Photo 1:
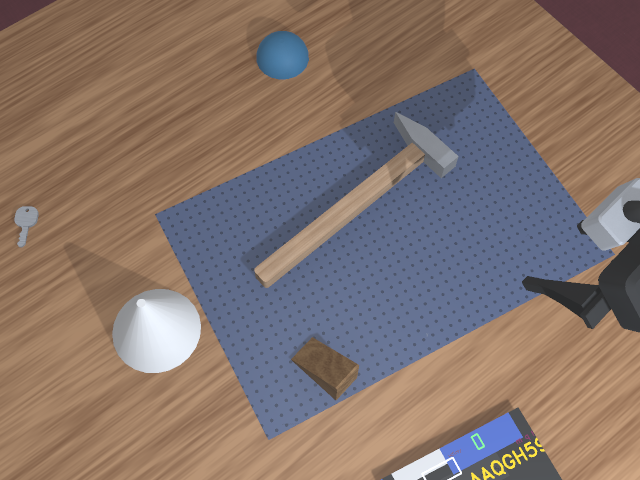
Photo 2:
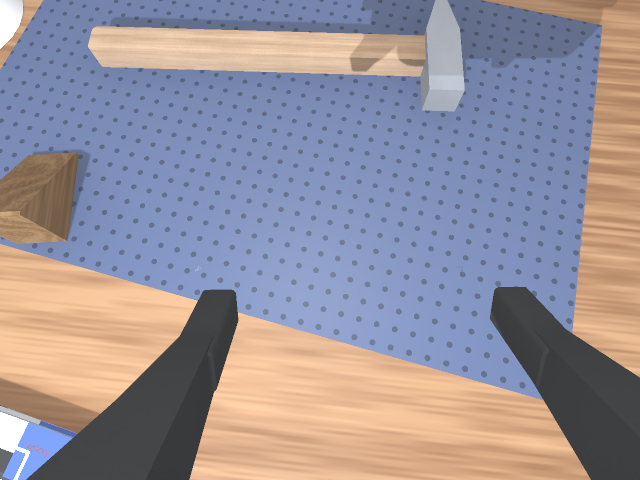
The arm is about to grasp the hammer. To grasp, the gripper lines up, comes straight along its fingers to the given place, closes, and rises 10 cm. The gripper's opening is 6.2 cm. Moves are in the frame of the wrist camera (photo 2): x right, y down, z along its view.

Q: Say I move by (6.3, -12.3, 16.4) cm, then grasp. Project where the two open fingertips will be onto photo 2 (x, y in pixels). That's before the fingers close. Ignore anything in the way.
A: (389, 69) and (488, 68)

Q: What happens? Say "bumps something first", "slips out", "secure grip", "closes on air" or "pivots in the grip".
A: secure grip

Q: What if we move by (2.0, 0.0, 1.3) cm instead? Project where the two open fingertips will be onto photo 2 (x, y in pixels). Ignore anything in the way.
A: (319, 298) and (544, 296)

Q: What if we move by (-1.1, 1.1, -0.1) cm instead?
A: (193, 351) and (448, 348)

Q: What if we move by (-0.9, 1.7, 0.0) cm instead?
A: (202, 377) and (456, 374)

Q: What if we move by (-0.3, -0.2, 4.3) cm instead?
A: (252, 279) and (432, 278)

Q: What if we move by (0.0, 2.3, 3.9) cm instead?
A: (260, 355) and (444, 353)

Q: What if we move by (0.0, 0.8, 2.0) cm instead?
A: (251, 322) and (463, 320)

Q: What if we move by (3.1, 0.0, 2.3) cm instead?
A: (356, 294) and (564, 292)
